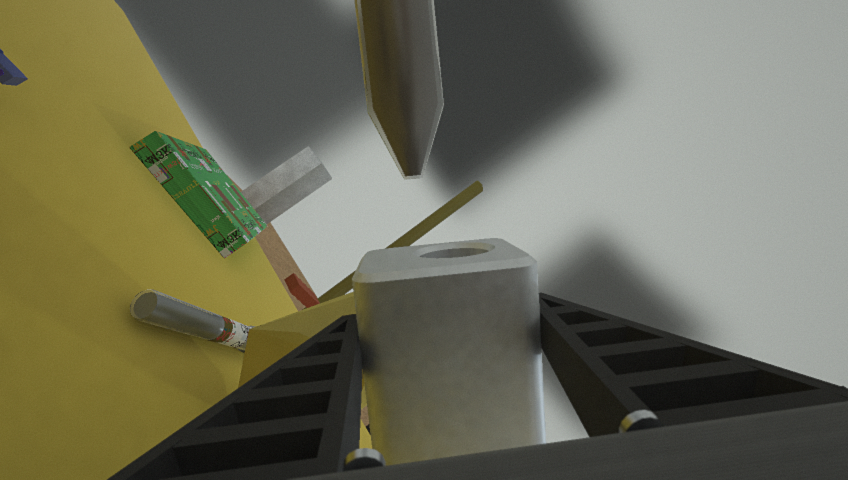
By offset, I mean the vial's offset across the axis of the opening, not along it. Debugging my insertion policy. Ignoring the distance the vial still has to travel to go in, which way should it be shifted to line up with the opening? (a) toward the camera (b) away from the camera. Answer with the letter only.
b

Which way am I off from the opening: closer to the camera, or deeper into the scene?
Closer to the camera.

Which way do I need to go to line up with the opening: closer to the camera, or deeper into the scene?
Deeper into the scene.

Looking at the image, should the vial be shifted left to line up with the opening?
No

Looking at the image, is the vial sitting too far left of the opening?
Yes

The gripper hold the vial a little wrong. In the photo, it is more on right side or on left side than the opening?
Left side

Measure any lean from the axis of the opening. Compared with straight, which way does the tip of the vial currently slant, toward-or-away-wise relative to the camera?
Toward the camera

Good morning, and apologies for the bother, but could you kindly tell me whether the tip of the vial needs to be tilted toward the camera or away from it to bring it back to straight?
Away
